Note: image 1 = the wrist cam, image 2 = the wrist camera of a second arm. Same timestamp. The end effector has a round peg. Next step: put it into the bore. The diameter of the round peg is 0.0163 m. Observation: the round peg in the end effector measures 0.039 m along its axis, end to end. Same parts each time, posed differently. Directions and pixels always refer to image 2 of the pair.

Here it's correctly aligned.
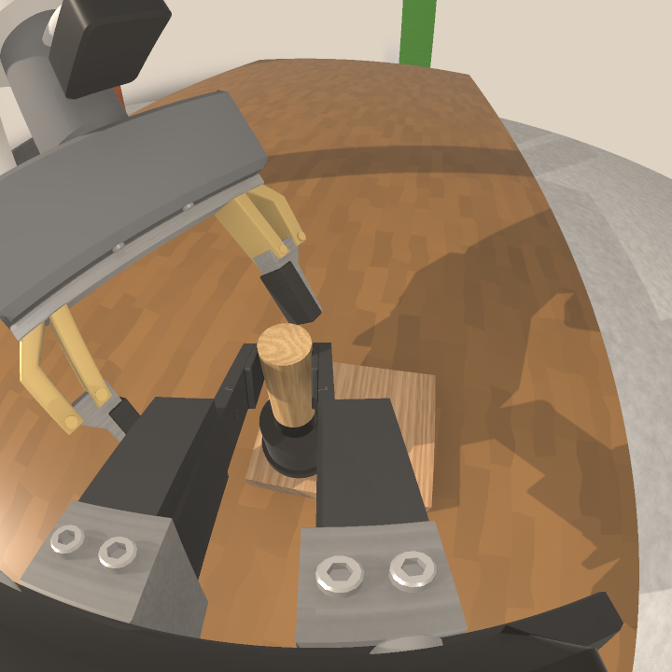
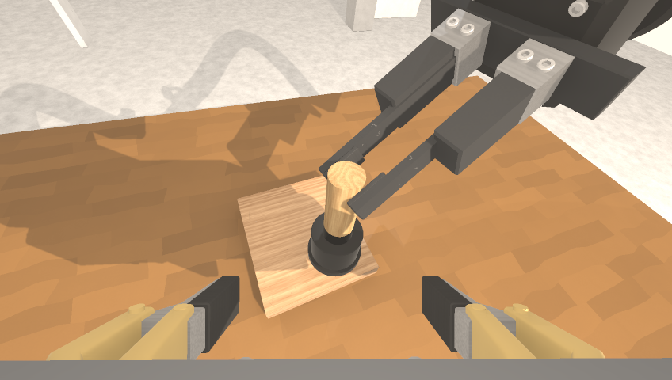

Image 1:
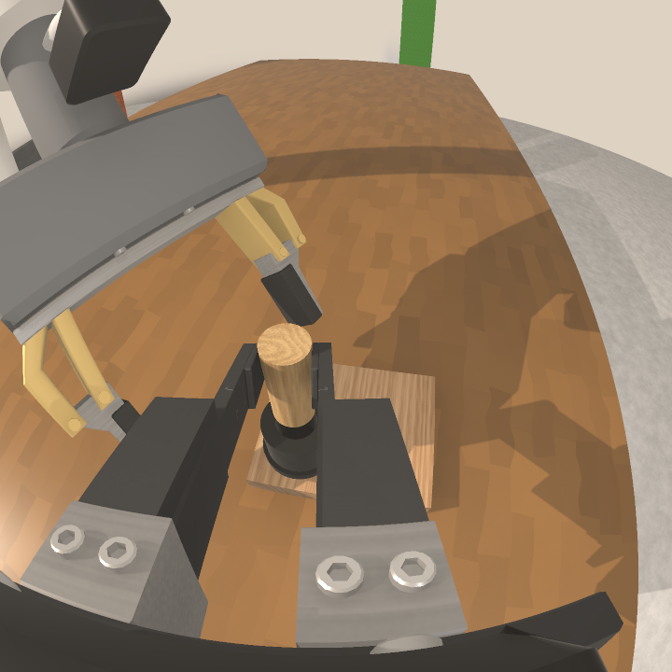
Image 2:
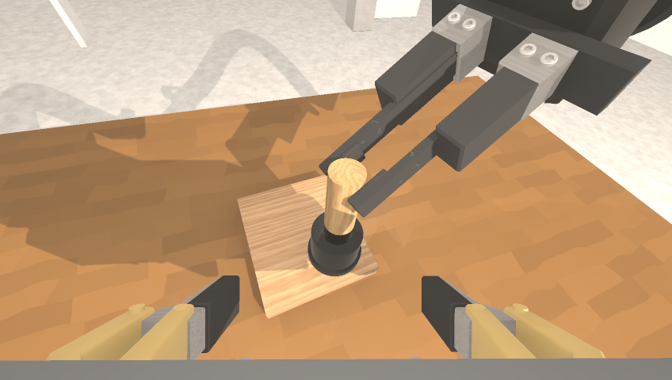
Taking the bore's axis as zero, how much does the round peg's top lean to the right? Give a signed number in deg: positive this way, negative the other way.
0

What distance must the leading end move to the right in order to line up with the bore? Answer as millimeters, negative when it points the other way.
-0.1

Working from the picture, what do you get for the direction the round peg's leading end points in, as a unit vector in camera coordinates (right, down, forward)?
[-0.08, 0.62, 0.78]

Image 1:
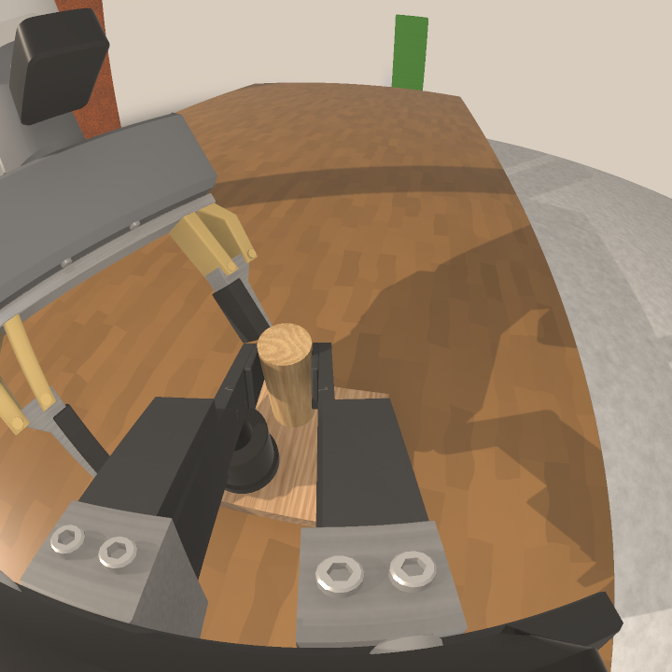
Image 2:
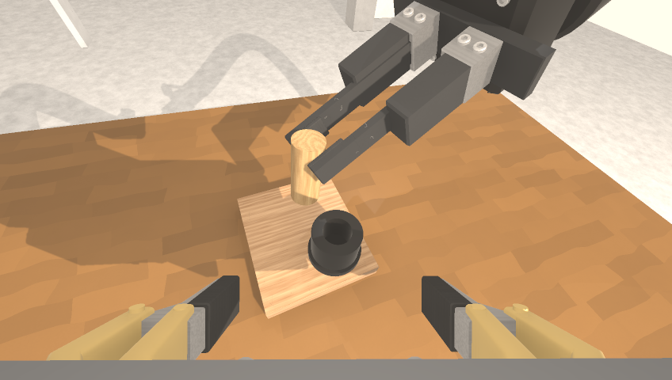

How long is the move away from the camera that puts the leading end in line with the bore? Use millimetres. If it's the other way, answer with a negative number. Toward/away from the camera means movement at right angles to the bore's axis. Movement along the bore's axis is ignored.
-17.5

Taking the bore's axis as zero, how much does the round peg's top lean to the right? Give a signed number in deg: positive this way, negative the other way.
3

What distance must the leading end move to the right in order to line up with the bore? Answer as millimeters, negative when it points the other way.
19.7

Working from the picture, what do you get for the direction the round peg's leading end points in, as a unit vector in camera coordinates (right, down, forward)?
[-0.14, 0.64, 0.75]

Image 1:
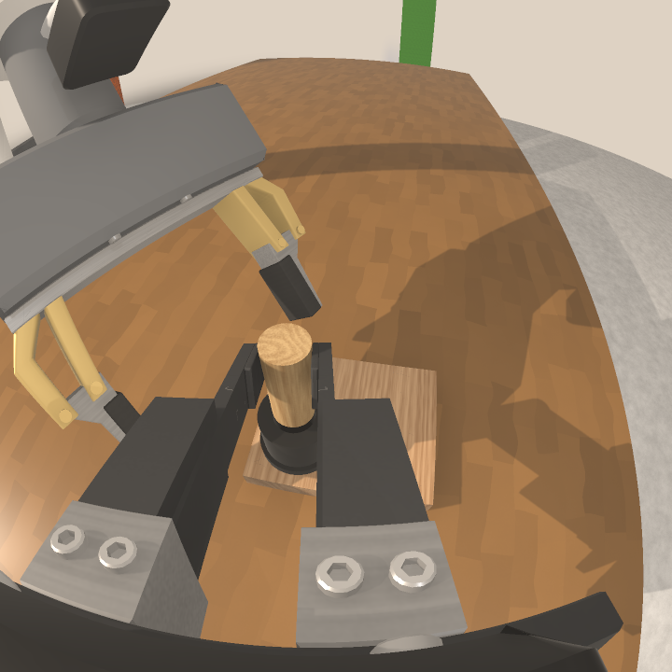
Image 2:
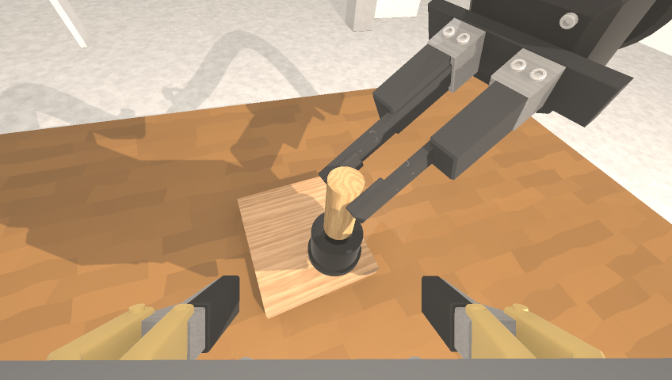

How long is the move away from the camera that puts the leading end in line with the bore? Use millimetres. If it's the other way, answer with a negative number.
-0.2

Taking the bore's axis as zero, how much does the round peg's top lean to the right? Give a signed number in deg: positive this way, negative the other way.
0

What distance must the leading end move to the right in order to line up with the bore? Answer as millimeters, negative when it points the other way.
-0.1

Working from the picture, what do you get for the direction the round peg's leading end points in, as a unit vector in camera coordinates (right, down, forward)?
[-0.08, 0.62, 0.78]

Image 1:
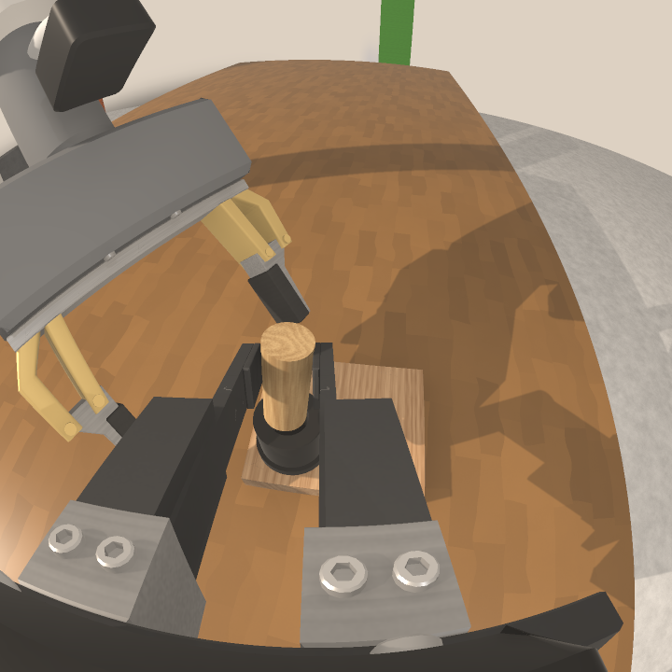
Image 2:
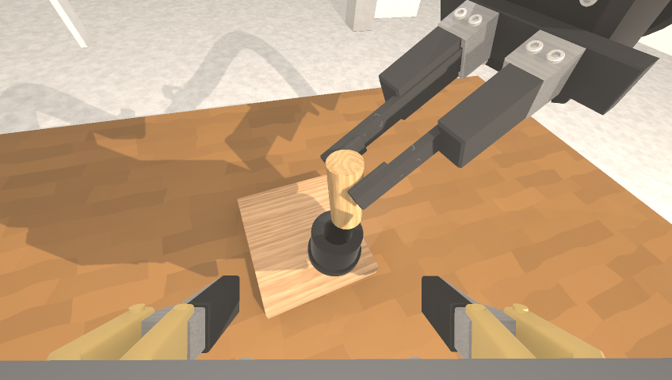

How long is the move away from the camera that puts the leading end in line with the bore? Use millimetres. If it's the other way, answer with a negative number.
-3.1

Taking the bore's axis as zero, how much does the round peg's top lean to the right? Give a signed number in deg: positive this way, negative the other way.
-8

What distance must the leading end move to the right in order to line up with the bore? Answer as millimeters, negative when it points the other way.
-3.3

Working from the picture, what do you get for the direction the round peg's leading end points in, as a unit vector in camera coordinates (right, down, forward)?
[0.05, 0.66, 0.75]

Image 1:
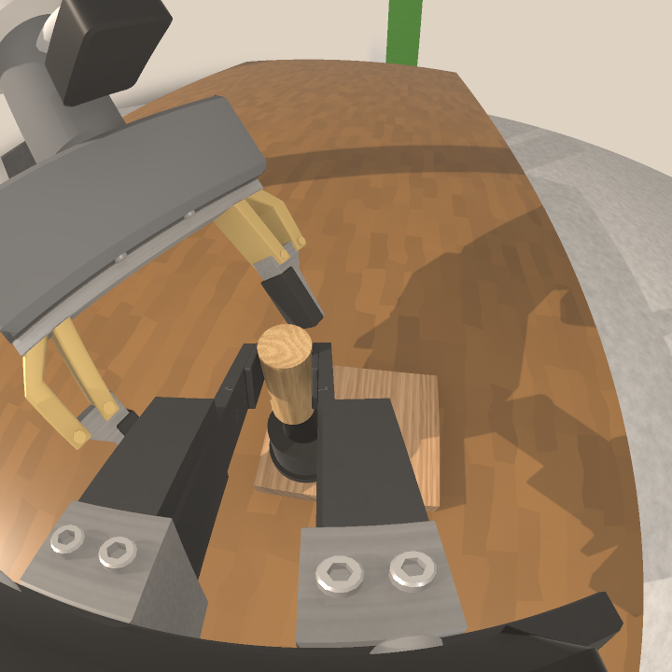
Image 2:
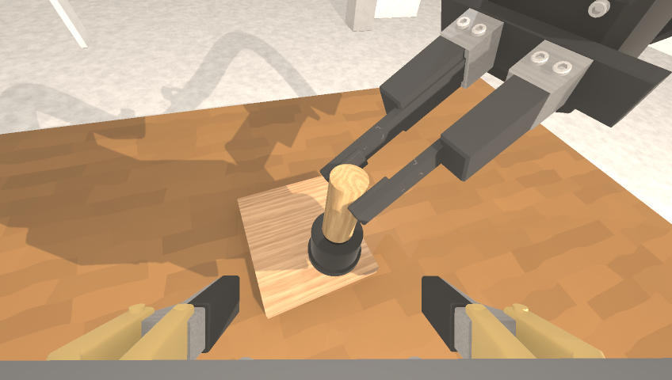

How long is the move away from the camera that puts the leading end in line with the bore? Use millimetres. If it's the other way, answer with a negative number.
4.5

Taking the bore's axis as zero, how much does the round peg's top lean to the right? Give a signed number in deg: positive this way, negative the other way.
2

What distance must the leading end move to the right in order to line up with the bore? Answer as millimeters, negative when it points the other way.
0.1

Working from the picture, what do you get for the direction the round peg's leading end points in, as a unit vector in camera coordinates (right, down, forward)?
[-0.12, 0.64, 0.76]
